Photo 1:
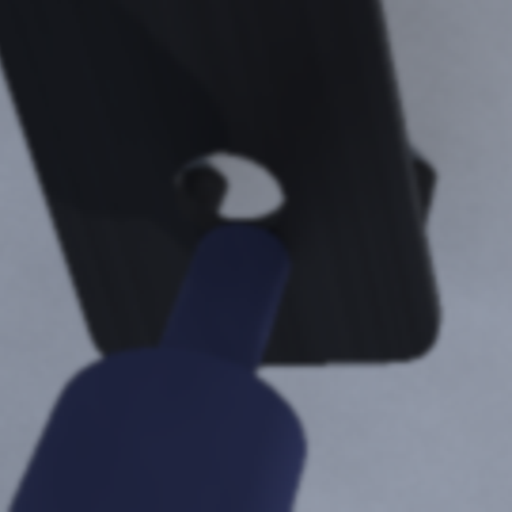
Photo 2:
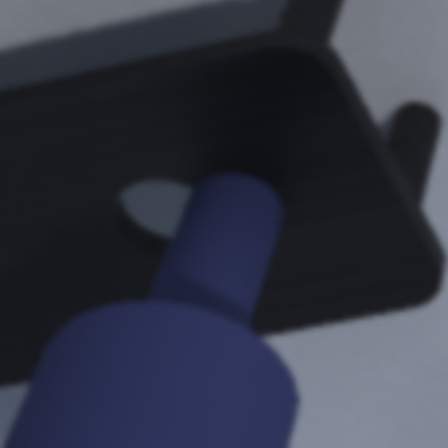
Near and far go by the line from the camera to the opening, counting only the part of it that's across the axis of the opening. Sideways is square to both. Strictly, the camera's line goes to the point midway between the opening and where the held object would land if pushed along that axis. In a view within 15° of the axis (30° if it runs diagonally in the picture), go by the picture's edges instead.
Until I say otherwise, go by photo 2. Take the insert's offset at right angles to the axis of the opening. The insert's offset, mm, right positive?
5 mm
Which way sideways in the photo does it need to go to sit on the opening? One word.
left
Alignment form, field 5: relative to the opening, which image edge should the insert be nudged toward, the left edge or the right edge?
Left edge
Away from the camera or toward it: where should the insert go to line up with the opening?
Away from it
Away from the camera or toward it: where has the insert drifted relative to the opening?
Toward it
